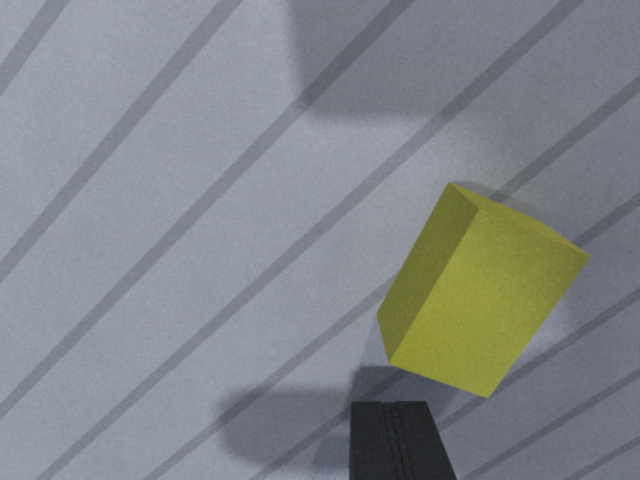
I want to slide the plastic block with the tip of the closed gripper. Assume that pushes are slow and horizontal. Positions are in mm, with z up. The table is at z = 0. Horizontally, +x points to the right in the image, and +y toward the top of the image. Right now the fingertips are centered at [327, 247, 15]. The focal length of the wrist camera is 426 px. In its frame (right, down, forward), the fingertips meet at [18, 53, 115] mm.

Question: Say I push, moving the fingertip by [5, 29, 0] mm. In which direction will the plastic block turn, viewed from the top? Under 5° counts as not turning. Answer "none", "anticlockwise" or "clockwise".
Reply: clockwise

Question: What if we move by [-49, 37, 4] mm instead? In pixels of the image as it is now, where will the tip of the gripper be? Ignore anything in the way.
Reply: [182, 329]
